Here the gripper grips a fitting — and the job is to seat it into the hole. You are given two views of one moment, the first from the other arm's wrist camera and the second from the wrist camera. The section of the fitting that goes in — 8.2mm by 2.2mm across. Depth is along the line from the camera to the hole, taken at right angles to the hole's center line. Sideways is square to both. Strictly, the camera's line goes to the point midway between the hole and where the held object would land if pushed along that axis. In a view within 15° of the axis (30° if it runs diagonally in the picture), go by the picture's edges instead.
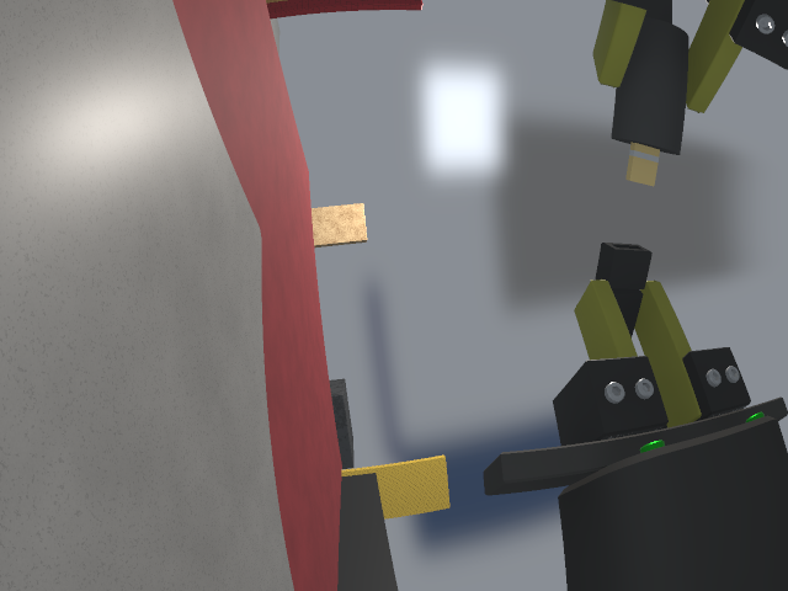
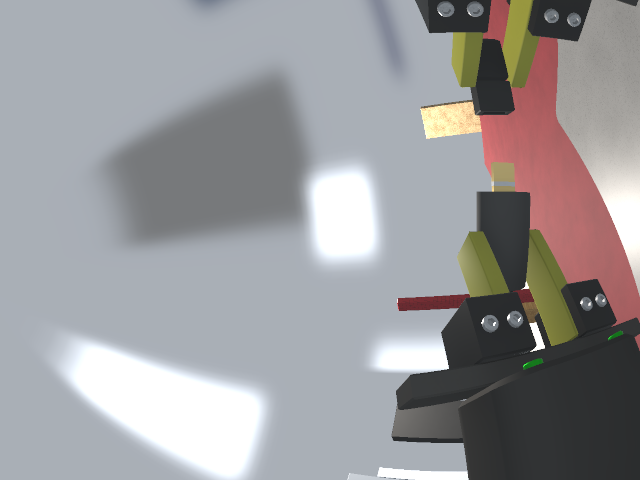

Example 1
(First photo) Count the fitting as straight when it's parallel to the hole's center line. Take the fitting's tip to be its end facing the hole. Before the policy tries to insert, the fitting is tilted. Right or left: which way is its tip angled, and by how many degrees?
Left, 4 degrees
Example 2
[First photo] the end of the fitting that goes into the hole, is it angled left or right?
left
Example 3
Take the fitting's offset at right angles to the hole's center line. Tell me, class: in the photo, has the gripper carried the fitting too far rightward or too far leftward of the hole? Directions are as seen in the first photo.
It has carried it too far rightward.
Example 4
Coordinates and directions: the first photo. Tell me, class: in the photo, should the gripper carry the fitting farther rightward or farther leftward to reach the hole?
It should carry it farther leftward.
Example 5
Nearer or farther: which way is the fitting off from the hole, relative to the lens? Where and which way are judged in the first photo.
Nearer
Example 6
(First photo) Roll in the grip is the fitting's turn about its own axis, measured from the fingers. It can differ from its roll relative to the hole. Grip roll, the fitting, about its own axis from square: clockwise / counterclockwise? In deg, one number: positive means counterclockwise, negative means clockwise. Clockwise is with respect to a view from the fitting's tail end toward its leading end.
11
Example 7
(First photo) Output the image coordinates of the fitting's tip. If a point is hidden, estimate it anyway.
[640, 183]
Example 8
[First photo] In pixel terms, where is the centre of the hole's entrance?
[627, 246]
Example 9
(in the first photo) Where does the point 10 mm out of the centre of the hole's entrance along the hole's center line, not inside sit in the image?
[632, 211]
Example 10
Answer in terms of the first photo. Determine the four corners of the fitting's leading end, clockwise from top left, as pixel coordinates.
[626, 179], [649, 185], [653, 186], [630, 180]
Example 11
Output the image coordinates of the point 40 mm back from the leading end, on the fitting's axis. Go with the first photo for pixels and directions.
[653, 38]
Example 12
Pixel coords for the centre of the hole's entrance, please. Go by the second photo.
[494, 113]
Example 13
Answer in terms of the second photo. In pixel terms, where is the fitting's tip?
[502, 162]
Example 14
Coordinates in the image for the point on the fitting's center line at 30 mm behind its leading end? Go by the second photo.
[502, 249]
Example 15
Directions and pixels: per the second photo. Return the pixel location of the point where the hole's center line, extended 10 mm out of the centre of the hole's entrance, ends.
[498, 140]
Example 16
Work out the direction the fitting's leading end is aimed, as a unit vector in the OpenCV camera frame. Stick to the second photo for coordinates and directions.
[-0.03, -0.99, -0.13]
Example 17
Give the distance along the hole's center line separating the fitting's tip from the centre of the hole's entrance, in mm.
18.0 mm
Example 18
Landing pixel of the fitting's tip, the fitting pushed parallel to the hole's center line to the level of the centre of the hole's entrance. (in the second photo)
[496, 112]
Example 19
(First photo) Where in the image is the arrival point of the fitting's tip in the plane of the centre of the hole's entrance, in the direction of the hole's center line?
[630, 248]
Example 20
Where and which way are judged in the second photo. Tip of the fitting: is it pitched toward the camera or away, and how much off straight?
Away, 3°
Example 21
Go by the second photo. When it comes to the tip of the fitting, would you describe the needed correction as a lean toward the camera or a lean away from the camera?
Toward
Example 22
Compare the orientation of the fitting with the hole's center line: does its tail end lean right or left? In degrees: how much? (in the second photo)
Left, 3°
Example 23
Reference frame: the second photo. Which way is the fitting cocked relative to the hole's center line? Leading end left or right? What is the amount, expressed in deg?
Right, 3°
